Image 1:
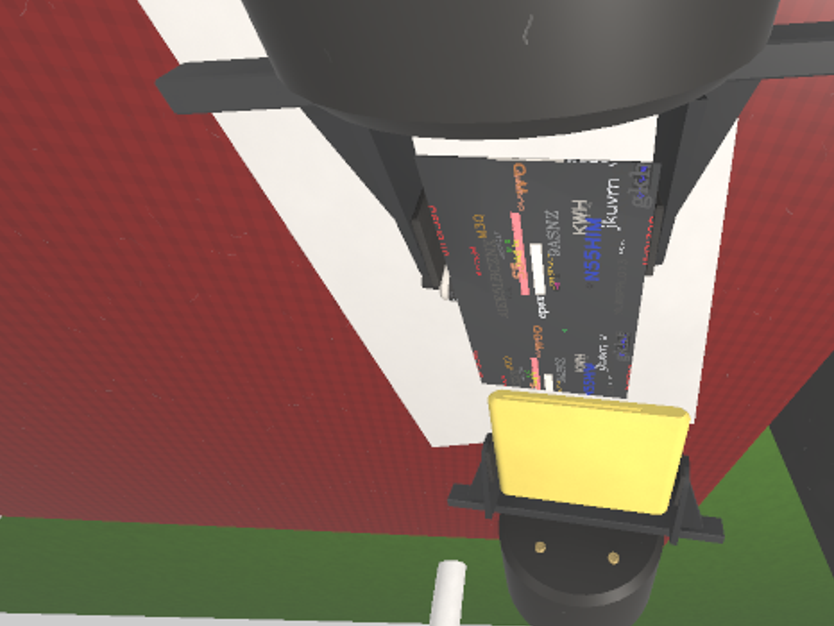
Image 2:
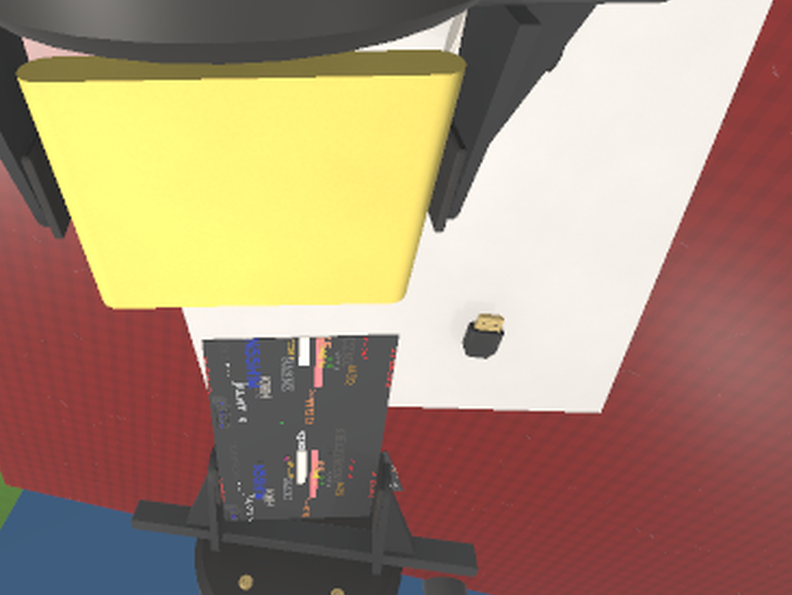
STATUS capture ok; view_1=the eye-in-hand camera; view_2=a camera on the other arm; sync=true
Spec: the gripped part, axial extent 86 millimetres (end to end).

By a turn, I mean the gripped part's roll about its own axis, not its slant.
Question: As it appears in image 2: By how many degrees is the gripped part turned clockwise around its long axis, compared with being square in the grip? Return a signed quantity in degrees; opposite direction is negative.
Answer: -10

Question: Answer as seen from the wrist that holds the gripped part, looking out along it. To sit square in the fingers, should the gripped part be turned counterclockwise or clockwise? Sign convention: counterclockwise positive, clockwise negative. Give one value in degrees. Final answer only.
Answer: +10

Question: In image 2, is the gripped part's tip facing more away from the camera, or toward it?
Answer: Toward

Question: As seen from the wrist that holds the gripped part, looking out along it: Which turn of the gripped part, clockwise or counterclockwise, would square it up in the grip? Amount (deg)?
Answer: 10° counterclockwise
